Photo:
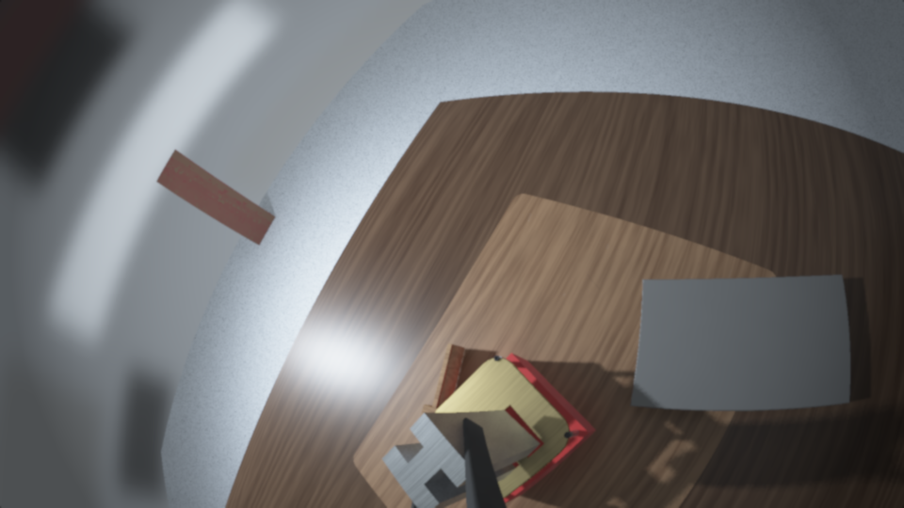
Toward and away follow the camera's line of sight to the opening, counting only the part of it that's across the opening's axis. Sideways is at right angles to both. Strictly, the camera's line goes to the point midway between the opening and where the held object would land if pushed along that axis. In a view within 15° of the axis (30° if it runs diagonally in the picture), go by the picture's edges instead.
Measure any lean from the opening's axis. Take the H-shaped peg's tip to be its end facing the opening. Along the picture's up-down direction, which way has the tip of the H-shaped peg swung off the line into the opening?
Upward
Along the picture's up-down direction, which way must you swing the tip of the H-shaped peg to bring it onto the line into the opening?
Downward
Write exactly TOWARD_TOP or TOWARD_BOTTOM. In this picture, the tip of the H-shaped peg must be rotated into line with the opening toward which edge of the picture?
TOWARD_BOTTOM
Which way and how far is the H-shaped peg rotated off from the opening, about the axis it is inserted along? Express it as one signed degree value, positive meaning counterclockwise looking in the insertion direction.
+5°
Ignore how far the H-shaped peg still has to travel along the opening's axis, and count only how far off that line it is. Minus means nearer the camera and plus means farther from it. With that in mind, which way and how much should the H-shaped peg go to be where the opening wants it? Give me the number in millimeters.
+3.0 mm
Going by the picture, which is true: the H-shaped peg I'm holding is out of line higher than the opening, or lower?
lower
